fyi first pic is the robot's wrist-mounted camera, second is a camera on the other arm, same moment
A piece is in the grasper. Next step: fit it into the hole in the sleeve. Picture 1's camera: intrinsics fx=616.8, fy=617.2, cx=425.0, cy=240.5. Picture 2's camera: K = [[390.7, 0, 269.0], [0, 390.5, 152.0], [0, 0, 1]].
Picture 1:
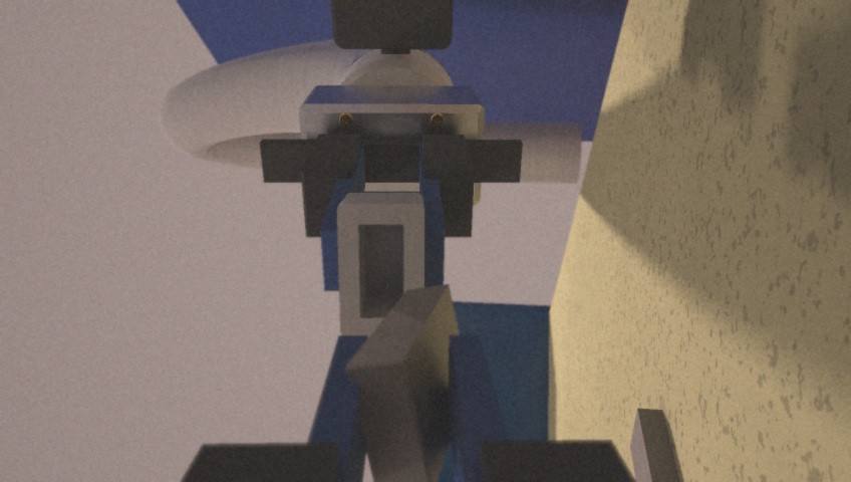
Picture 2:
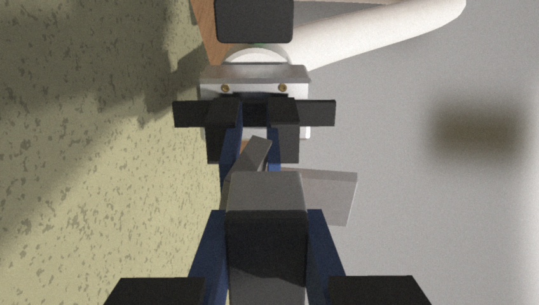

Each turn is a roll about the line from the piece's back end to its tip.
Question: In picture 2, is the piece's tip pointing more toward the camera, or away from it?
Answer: Toward

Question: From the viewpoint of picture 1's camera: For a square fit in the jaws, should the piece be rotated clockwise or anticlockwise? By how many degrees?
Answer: Clockwise, 12°

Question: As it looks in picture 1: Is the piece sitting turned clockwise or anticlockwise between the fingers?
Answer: Anticlockwise

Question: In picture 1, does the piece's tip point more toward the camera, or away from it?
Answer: Away
